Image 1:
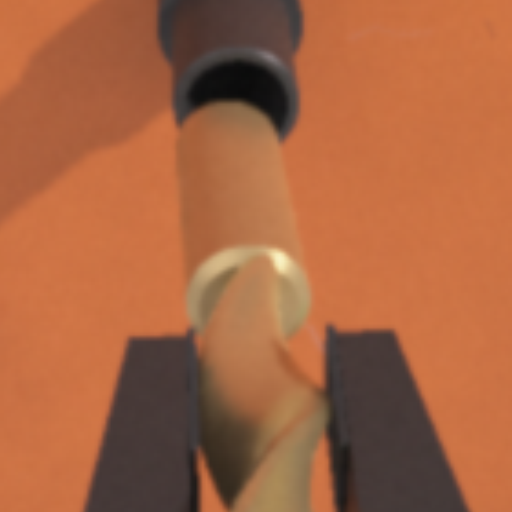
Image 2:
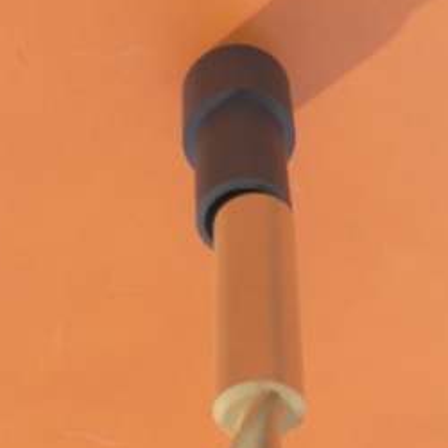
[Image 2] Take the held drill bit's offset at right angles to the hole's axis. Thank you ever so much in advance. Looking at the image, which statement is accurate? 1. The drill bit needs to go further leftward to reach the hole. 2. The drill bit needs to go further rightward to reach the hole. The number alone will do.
1

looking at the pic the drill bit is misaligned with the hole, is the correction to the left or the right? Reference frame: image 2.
to the left

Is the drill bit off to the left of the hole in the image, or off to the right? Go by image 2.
It's off to the right.

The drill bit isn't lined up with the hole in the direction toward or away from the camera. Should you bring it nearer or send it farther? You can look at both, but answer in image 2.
Farther

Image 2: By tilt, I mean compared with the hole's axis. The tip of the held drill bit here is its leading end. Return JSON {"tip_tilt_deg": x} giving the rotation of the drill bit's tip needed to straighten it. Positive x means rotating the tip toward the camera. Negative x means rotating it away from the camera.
{"tip_tilt_deg": -5}

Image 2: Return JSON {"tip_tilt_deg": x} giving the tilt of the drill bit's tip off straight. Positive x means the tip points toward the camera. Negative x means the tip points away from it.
{"tip_tilt_deg": 5}

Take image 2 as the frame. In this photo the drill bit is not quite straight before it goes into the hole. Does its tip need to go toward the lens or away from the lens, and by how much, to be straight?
Away from the lens, 5°

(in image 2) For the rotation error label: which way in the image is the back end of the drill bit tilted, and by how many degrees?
Left, 2°
